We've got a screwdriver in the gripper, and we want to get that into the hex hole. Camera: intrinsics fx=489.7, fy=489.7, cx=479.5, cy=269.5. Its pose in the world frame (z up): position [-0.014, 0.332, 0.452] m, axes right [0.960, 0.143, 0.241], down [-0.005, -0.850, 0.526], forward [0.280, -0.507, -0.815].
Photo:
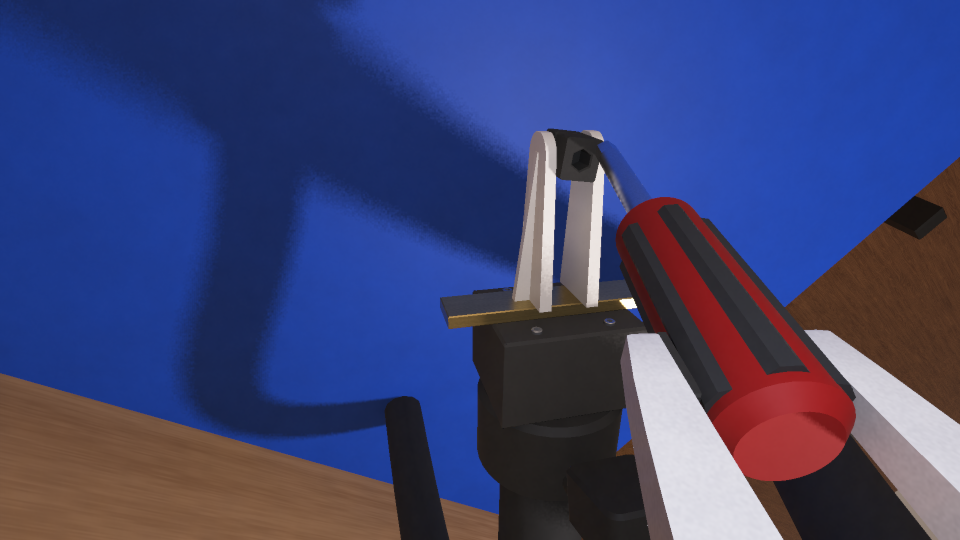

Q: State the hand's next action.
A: Swing the screwdriver's back end 13 degrees up in the image and 10 degrees away from the camera, pivoting on its tip. Turn it 6 degrees clockwise, as seen from its back end. Move the screwdriver 6.9 mm down in the image and 6.8 mm toward the camera. Then push it straight in.
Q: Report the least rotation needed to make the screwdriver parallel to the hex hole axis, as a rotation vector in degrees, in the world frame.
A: [-10, 13, -2]
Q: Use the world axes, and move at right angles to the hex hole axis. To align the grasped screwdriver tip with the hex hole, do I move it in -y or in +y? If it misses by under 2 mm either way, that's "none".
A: -y
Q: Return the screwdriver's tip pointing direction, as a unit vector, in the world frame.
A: [0.25, 0.03, -0.97]
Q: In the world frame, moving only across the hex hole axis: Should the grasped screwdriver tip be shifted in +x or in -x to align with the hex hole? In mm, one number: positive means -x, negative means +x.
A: +8.5
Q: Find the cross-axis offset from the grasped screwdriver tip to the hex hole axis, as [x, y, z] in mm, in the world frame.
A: [-8.5, -4.6, 0.5]
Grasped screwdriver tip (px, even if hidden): [605, 150]
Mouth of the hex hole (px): [581, 160]
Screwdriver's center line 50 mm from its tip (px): [638, 204]
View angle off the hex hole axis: 28 degrees
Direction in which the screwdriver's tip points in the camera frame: [0.01, -0.54, 0.84]
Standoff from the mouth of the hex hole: 1.1 mm
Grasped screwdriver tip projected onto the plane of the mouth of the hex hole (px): [603, 149]
